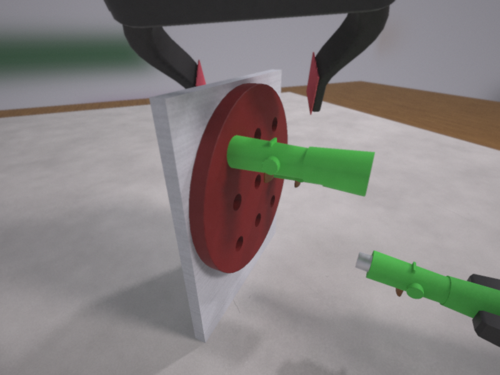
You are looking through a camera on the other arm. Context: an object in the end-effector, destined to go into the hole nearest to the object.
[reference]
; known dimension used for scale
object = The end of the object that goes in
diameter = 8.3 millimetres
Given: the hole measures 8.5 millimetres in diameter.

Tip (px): (357, 259)
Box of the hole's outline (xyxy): [254, 213, 260, 227]
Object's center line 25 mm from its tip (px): (413, 279)
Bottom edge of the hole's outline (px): (256, 227)
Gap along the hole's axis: 5.66 cm
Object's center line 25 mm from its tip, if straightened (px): (414, 275)
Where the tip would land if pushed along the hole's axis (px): (254, 229)

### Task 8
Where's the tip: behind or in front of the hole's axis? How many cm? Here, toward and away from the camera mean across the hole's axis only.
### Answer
0.19 cm in front

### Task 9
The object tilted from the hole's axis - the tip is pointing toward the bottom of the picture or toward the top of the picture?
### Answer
Up

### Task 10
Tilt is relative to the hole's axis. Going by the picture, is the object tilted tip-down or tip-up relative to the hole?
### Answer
tip-up

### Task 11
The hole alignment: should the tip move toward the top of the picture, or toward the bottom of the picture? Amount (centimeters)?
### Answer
0.61 cm up

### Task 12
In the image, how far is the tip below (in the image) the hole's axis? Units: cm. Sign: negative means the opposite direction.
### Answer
+0.61
